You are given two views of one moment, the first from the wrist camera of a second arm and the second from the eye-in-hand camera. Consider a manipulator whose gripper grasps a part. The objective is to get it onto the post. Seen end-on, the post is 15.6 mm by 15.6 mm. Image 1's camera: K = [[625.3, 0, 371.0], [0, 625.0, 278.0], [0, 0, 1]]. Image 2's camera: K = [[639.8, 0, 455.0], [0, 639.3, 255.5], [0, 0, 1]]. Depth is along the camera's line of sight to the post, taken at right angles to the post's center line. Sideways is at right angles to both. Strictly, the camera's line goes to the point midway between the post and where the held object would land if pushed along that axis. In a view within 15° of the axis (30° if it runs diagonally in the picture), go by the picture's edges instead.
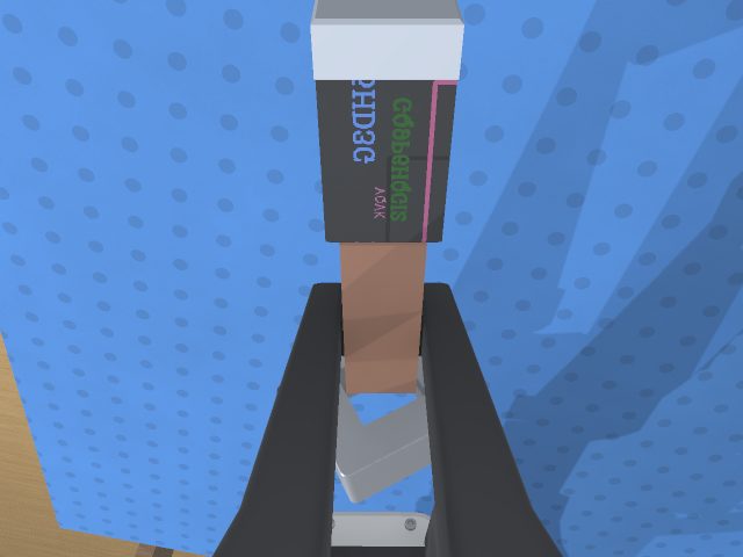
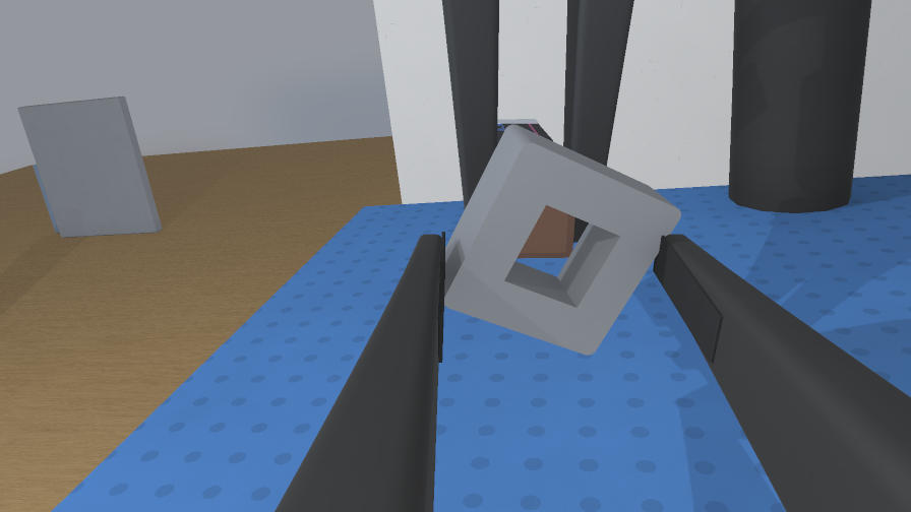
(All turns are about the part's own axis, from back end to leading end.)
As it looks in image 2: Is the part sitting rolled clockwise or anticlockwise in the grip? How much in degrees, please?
25.8 deg clockwise
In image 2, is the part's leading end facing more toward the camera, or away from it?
Away
